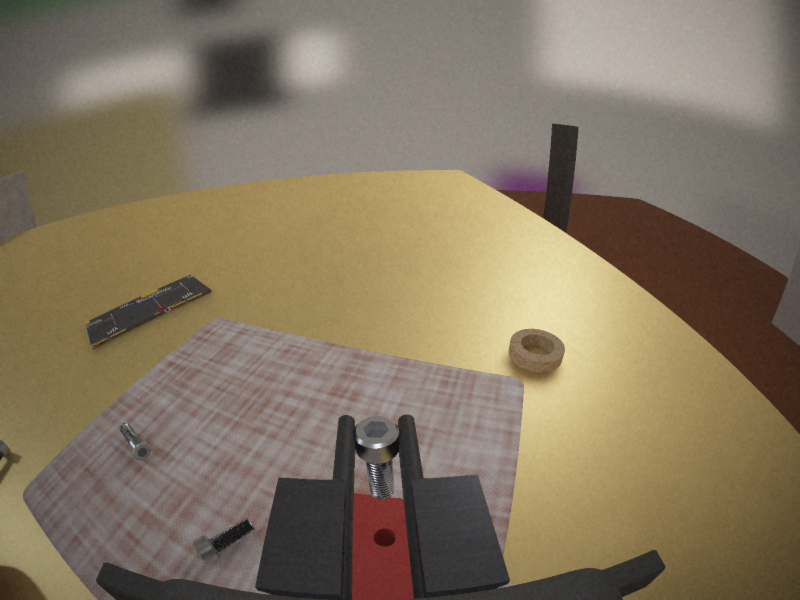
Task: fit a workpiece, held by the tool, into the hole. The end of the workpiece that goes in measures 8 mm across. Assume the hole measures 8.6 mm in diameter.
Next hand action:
It's lined up and straight, so slide it straight in.
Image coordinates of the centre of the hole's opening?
(384, 537)
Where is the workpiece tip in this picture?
(382, 490)
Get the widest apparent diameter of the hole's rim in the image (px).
22
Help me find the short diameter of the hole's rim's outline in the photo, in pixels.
18
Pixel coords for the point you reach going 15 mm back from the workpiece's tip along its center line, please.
(379, 462)
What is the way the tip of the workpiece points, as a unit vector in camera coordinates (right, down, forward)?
[0.03, 0.91, 0.42]
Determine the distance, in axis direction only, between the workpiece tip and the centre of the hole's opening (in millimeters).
32.3
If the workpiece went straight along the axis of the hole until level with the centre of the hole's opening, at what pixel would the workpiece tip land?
(385, 537)
